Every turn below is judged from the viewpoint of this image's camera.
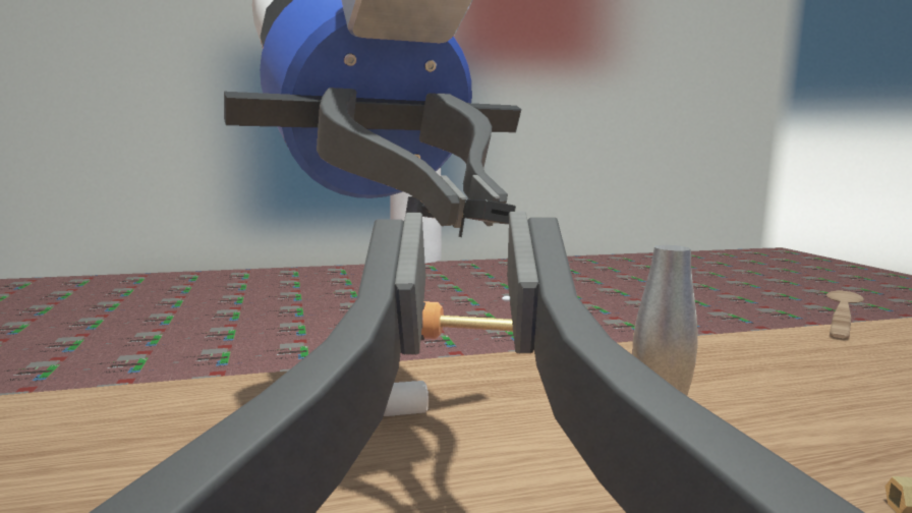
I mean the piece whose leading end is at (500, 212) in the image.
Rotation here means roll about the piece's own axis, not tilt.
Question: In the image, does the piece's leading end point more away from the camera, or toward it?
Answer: Toward
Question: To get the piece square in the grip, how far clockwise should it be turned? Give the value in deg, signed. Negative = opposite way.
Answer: -11
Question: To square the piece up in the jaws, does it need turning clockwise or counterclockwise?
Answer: Counterclockwise
